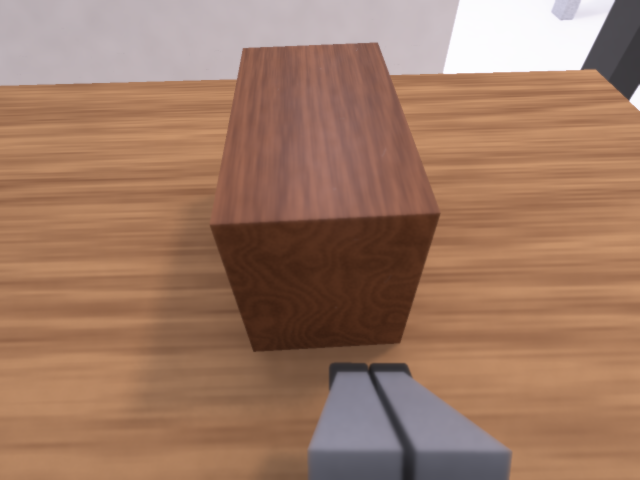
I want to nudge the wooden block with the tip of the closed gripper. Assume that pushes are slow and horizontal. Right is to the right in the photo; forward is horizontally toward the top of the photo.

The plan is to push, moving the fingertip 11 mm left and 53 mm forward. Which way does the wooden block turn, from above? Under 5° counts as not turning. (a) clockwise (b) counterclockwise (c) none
c
